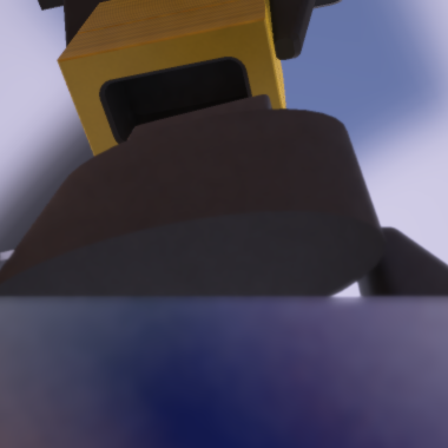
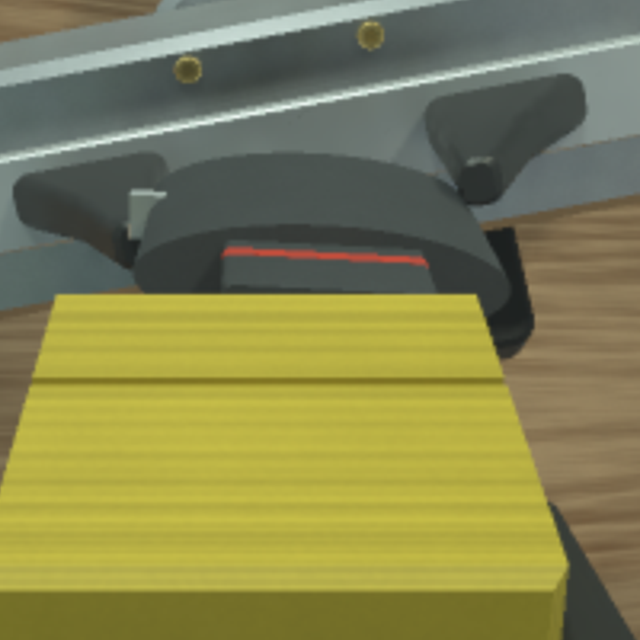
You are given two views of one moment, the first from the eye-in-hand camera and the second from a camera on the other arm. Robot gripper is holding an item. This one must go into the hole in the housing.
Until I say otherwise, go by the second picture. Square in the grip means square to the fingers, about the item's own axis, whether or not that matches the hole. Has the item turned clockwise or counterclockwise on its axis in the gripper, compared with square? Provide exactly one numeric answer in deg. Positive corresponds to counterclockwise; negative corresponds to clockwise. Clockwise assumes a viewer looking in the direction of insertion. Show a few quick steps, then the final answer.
Across its leading end, its midline runs from [224, 323] to [430, 333]
Square in the fingers, that would run from [226, 346] to [430, 310]
So it's rolled about 14° counterclockwise
Answer: 14
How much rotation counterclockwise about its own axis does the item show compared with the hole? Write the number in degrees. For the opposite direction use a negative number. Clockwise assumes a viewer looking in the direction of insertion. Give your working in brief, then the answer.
Across its leading end, its midline runs from [224, 323] to [430, 333]
Matched to the hole, that would run from [224, 328] to [431, 328]
So it's rolled about 3° counterclockwise
Answer: 3
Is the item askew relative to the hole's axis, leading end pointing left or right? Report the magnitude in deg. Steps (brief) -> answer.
Leading end at [327, 328]
50 mm back along its center line: [313, 214]
If it were straight, that would be at [311, 179]
The difference has a component of 0.0 px left
At about 6.46 px/mm, that's 0.0 / 6.46 = 0.0 mm
Its rear end leans asin(0.0 / 50) = 0° that way
Answer: 0°
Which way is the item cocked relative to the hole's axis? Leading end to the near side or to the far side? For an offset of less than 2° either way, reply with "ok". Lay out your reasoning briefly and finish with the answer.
Leading end at [327, 328]
50 mm back along its center line: [313, 214]
If it were straight, that would be at [311, 179]
The difference has a component of 33.8 px to the far side
At about 5.98 px/mm, that's 33.8 / 5.98 = 5.7 mm
Its rear end leans asin(5.7 / 50) = 7° that way, so its leading end points to the near side
Answer: near side
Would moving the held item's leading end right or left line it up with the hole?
left
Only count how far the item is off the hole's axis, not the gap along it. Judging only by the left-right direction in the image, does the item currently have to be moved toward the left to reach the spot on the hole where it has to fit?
Yes
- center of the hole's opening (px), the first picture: [178, 104]
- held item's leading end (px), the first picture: [208, 134]
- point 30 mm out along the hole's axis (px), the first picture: [162, 168]
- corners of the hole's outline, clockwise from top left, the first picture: [100, 86], [239, 58], [253, 122], [121, 147]
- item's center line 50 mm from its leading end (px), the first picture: [177, 258]
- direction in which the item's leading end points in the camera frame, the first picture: [-0.01, -0.51, 0.86]
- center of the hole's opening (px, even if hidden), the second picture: [265, 408]
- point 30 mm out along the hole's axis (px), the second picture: [263, 288]
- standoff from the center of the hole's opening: 18.9 mm
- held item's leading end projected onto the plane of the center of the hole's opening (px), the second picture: [336, 408]
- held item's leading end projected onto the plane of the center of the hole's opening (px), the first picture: [213, 98]
